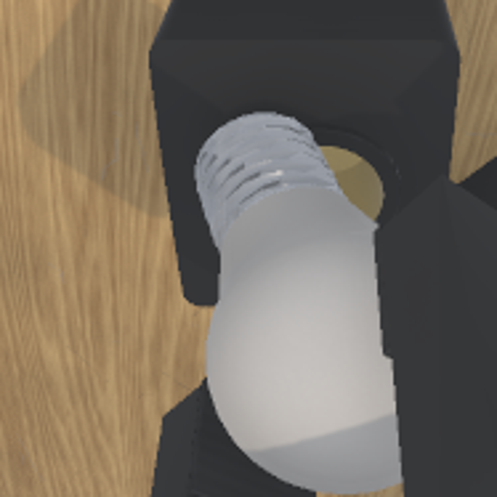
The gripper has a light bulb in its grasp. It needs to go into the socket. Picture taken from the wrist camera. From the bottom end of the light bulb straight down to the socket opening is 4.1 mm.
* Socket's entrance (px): [321, 196]
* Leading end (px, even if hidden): [255, 163]
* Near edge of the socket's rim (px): [326, 146]
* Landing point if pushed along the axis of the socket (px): [256, 152]

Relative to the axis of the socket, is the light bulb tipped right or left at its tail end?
Right

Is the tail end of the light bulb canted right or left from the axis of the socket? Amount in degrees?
Right, 19.3 degrees

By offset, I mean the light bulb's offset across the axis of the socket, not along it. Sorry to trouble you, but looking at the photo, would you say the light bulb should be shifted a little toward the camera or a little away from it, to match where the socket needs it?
away
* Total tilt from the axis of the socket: 19.3 degrees
